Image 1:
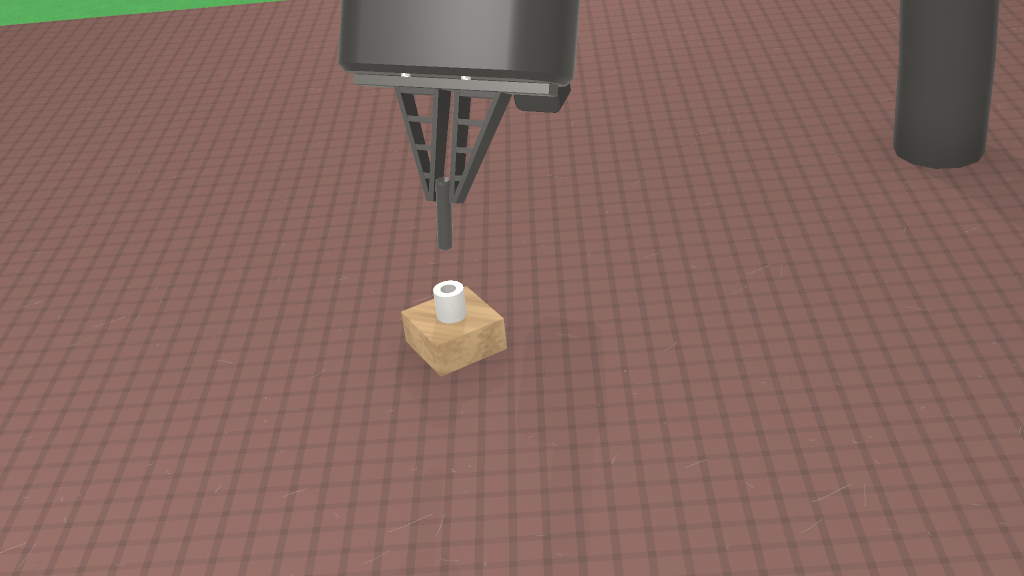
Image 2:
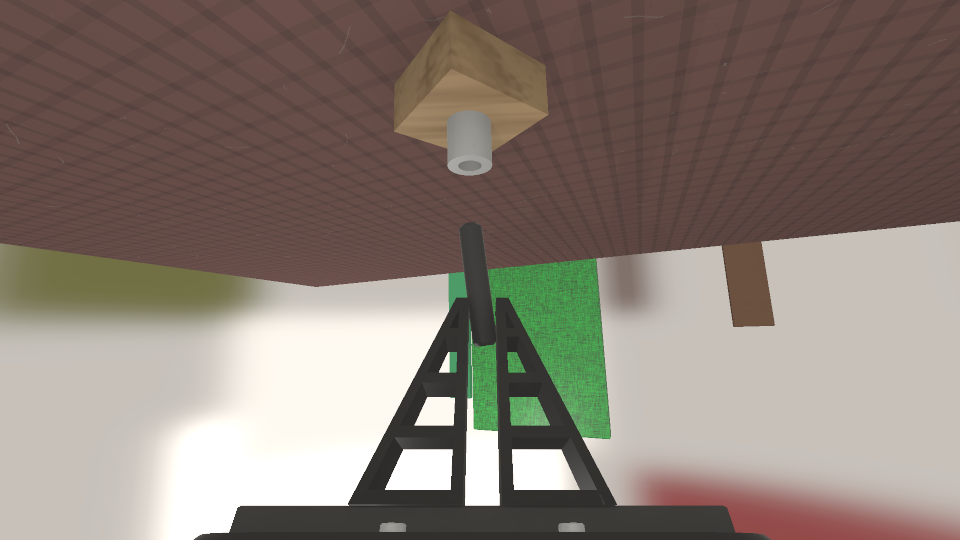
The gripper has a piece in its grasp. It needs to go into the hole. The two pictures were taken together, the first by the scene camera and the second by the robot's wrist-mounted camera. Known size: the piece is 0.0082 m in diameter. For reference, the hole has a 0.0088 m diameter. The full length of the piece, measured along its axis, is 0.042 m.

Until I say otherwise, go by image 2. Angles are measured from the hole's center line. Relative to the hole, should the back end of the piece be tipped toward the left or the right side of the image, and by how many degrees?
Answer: Toward the left side, 6 degrees
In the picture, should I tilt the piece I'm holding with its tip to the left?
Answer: No
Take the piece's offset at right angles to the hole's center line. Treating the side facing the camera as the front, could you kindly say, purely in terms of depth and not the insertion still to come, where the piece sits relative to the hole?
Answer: In front of it
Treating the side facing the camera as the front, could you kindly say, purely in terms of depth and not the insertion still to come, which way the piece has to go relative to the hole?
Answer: Toward the back
